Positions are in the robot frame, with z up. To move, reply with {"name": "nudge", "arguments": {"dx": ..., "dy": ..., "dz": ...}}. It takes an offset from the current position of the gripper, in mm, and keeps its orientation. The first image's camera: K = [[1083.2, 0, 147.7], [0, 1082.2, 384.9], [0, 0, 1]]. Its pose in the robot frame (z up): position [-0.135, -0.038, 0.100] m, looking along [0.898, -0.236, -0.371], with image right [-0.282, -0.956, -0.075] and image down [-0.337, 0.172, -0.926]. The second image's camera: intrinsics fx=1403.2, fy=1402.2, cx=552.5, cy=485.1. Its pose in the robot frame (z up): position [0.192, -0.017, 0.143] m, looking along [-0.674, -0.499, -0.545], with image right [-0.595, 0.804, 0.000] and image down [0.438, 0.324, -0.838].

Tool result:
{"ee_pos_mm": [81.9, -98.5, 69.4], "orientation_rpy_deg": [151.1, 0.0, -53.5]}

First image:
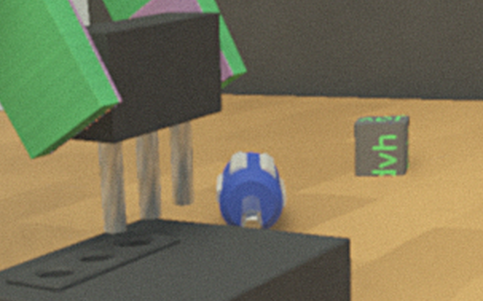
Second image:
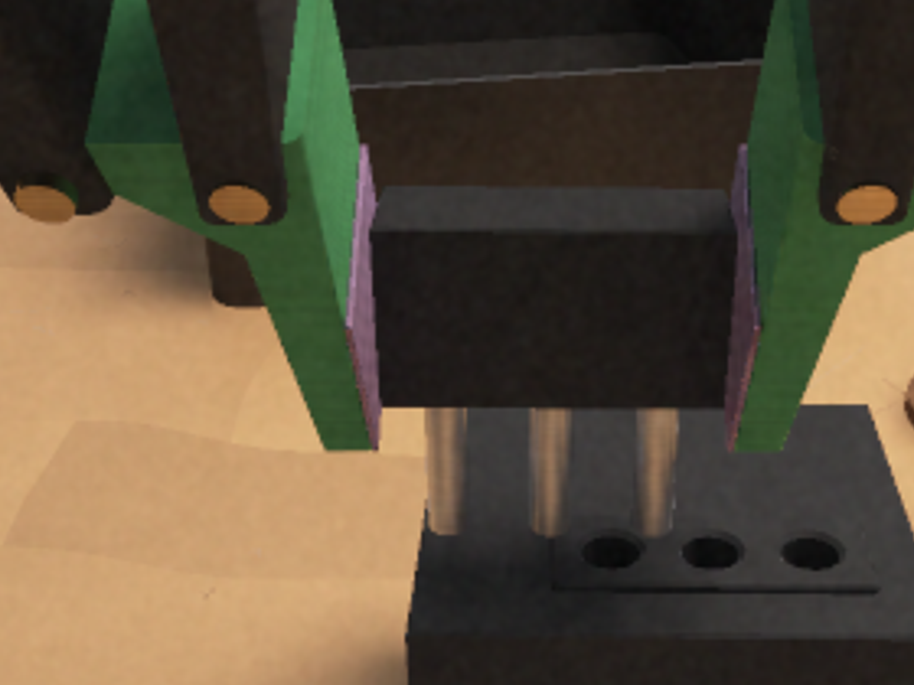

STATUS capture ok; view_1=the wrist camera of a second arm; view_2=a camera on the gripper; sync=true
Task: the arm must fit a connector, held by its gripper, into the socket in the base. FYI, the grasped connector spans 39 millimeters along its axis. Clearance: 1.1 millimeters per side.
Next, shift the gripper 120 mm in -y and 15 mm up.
{"name": "nudge", "arguments": {"dx": 0.0, "dy": -120.0, "dz": 15.0}}

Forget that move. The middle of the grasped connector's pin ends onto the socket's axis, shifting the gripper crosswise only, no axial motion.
{"name": "nudge", "arguments": {"dx": -11.7, "dy": 15.2, "dz": 0.0}}
